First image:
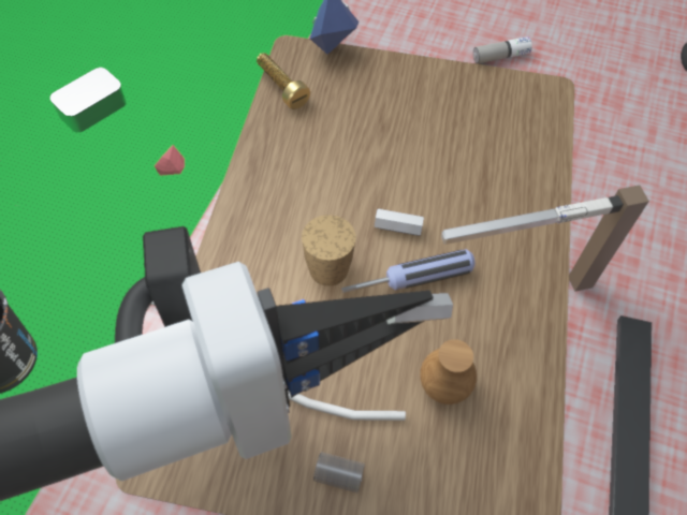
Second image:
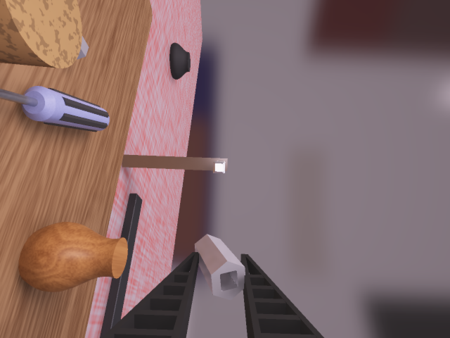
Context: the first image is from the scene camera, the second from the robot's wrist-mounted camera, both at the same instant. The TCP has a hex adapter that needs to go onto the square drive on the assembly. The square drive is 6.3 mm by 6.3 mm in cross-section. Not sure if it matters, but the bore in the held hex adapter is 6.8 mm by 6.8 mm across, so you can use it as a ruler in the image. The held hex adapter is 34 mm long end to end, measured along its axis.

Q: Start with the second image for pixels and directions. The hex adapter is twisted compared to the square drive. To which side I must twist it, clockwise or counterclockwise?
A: Clockwise

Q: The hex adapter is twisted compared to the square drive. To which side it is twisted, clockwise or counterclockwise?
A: Counterclockwise

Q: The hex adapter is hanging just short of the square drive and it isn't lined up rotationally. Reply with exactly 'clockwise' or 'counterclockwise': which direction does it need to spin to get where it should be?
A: clockwise

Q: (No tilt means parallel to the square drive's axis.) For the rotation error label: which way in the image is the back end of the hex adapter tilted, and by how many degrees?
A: Right, 16.9°

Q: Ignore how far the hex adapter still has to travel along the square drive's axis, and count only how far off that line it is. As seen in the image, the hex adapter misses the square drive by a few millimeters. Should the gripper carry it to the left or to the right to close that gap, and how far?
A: To the right, 5 mm

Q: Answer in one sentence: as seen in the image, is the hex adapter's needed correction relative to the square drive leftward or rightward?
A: Its needed correction is rightward.

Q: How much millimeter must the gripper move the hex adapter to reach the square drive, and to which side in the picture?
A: 5 mm to the right

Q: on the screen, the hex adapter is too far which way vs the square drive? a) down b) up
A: a
